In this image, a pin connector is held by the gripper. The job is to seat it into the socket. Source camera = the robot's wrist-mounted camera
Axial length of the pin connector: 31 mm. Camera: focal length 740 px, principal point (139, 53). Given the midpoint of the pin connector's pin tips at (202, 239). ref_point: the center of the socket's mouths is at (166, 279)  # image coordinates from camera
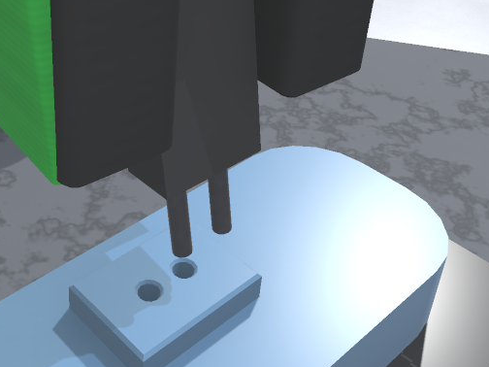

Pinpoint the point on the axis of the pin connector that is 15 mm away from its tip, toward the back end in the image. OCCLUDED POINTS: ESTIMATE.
(190, 109)
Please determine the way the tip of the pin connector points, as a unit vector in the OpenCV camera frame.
[0.11, 0.90, 0.43]
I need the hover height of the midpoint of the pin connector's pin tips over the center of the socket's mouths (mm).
8.9 mm
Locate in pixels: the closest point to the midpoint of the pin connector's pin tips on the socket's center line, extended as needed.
(169, 217)
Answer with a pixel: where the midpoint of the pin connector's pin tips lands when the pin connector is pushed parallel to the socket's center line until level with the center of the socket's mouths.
(197, 302)
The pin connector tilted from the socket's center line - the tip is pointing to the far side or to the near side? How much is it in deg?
Near side, 3°
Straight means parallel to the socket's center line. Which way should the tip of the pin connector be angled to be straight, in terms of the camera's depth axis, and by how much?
Away from the camera, 3°
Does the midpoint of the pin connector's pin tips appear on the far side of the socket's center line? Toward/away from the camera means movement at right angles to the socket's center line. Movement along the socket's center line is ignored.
No
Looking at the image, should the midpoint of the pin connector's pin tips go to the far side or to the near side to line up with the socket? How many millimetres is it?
Far side, 2.8 mm
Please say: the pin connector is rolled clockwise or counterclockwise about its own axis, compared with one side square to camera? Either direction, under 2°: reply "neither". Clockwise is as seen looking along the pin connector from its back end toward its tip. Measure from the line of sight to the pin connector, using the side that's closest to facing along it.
Counterclockwise
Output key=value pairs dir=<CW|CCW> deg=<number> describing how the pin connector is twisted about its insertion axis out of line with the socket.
dir=CW deg=6
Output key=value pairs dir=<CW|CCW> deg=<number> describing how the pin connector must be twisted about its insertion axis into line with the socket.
dir=CCW deg=6
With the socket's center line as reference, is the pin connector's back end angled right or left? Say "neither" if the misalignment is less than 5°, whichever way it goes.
Left
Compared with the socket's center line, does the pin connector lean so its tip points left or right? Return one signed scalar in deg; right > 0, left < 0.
8
